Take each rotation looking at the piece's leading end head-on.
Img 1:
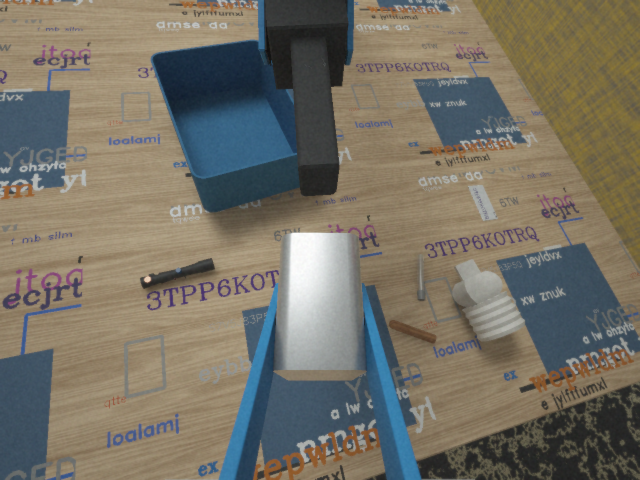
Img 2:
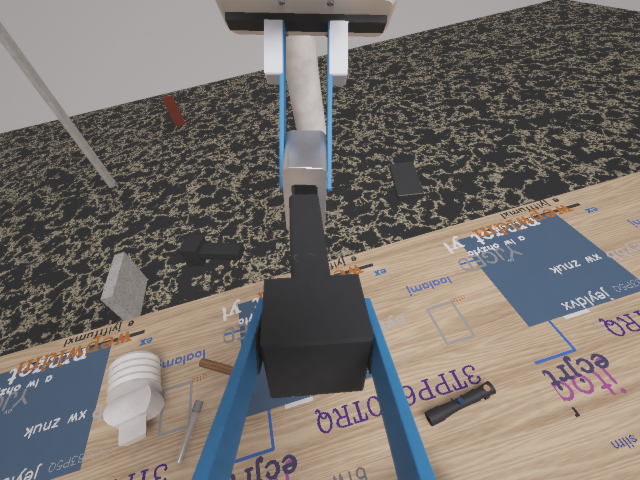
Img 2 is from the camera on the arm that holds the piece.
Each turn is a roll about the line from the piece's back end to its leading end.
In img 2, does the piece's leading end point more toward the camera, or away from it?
Away
